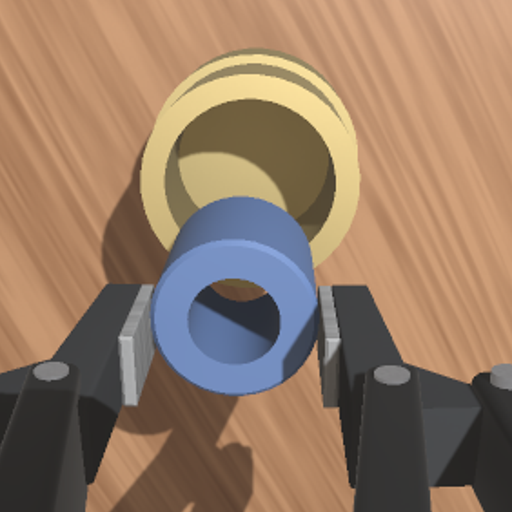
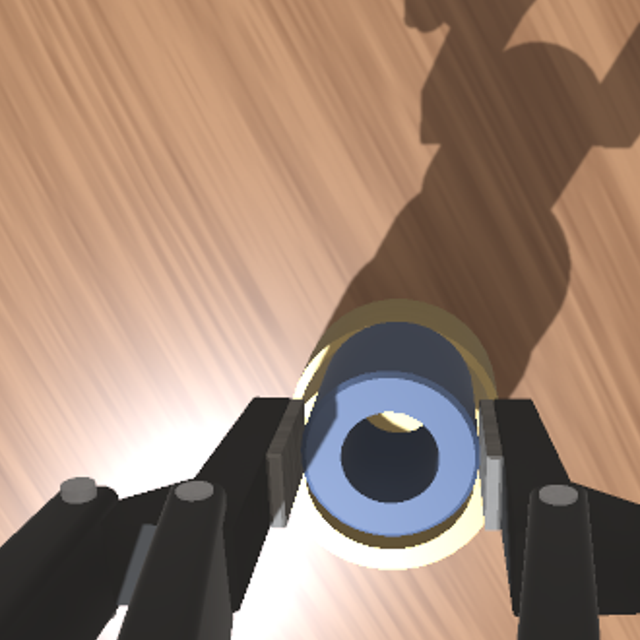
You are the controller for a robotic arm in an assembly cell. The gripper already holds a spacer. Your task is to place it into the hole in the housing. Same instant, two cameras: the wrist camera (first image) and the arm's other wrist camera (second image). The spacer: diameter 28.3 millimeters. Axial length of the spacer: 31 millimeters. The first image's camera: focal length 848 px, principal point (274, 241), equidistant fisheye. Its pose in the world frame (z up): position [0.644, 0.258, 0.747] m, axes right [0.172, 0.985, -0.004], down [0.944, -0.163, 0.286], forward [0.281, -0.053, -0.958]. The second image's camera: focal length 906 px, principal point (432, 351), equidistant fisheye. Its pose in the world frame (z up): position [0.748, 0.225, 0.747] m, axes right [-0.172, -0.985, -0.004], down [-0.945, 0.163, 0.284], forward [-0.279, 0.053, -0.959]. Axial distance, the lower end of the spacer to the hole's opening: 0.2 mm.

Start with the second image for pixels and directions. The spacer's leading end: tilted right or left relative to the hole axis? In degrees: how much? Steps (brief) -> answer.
Leading end at (397, 394)
30 mm back along its center line: (390, 457)
If it were straight, that would be at (390, 457)
The difference has a component of 0.1 px right
At about 6.38 px/mm, that's 0.1 / 6.38 = 0.0 mm
Its rear end leans asin(0.0 / 30) = 0° that way
Answer: 0°
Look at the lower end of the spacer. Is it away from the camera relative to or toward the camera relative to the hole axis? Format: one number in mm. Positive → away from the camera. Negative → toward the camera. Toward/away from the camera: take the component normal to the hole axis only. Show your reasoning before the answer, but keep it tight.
The second image: leading end at (397, 394), hole at (389, 474)
The first image: leading end at (241, 265), hole at (249, 184)
Let g be the gap along the axis, d the offset away from the second image's camera, and s the offset to the right in the second image
s ≈ -0.3 mm
In the second image it looks -15.1 mm out along the axis: 0.41 g + 0.91 d = -15.1
In the first image it looks 16.3 mm out along the axis: 0.22 g - 0.97 d + 0.02 s = 16.3
Solving: g = 0.3 mm, d = -16.7 mm
Answer: -16.7
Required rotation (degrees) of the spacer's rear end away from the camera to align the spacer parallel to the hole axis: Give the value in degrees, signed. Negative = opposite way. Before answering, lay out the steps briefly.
If it were straight, the spacer would be seen about 19° from end-on
It's seen about 19° from end-on
Its rear end leans 19 - 19 = 0°
Answer: 0
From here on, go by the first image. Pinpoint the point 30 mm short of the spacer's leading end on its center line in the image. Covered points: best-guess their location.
(234, 321)
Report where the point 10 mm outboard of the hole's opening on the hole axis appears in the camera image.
(248, 196)
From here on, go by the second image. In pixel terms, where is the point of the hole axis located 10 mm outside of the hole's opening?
(387, 496)
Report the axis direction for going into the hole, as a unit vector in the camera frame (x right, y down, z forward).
[0.00, -0.28, 0.96]
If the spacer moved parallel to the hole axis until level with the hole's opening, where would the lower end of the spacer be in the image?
(397, 394)
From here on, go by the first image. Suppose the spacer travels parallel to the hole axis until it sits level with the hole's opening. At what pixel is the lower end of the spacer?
(241, 264)
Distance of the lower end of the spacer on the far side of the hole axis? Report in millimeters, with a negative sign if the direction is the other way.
16.6
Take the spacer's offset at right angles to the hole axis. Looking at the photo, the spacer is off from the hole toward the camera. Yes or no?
No
